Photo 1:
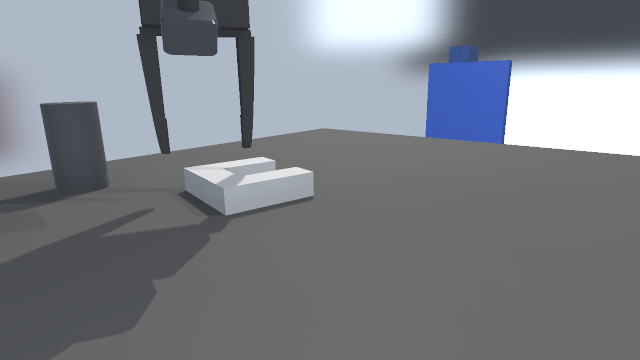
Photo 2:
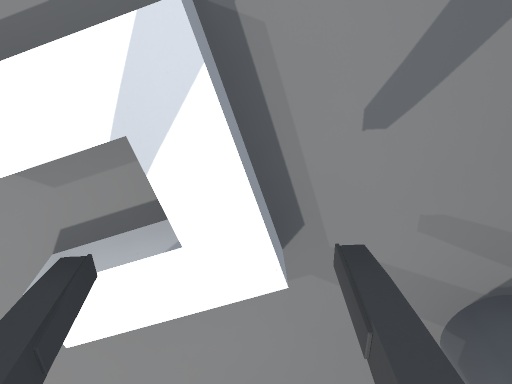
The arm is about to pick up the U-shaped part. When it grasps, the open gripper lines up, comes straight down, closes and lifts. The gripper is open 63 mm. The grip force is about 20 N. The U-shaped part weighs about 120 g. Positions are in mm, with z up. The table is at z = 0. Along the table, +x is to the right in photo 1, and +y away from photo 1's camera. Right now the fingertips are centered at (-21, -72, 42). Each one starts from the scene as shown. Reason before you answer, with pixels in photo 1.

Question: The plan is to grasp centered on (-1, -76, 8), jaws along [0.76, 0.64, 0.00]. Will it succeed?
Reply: Open fingertips: (199, 194) and (261, 181)
Their height above the table: 8 mm
Way in: clear.
The fingers overlap it by 14 mm from their tips.
Width at the pads: 27 mm
Once gripped, the pads press on it head-on.
Weight: about 120 g
Center of mass: (241, 182), 24 mm horizontally from the middle of where it's gripped
The pads can hold that.
Answer: Yes

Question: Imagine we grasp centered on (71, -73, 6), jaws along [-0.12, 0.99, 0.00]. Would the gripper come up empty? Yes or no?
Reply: Open fingertips: (307, 179) and (314, 197)
Their height above the table: 6 mm
Way in: clear.
The fingers overlap it by 16 mm from their tips.
They meet a corner or a slope.
That's too steep for friction to hold.
Answer: Yes

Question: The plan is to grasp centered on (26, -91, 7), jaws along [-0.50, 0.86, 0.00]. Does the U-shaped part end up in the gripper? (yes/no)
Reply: Open fingertips: (246, 184) and (273, 201)
Their height above the table: 7 mm
Way in: clear.
The fingers overlap it by 15 mm from their tips.
Width at the pads: 28 mm
Once gripped, the pads press on it about 5° from head-on.
Weight: about 120 g
Center of mass: (241, 182), 35 mm horizontally from the middle of where it's gripped
The pads can hold that.
Answer: yes

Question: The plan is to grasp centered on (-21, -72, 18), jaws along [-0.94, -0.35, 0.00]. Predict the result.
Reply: Open fingertips: (173, 179) and (244, 173)
Their height above the table: 18 mm
Way in: clear.
The fingers overlap it by 4 mm from their tips.
Width at the pads: 30 mm
Once gripped, the pads press on it about 15° from head-on.
Weight: about 120 g
Center of mass: (241, 182), 28 mm horizontally from the middle of where it's gripped
The pads can hold that.
Answer: It's held firmly, and lifts cleanly.

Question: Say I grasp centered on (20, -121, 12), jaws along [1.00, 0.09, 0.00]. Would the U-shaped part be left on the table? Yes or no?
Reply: Open fingertips: (205, 198) and (284, 195)
Their height above the table: 12 mm
Way in: clear.
The fingers overlap it by 10 mm from their tips.
They meet a corner or a slope.
That's too steep for friction to hold.
Answer: Yes
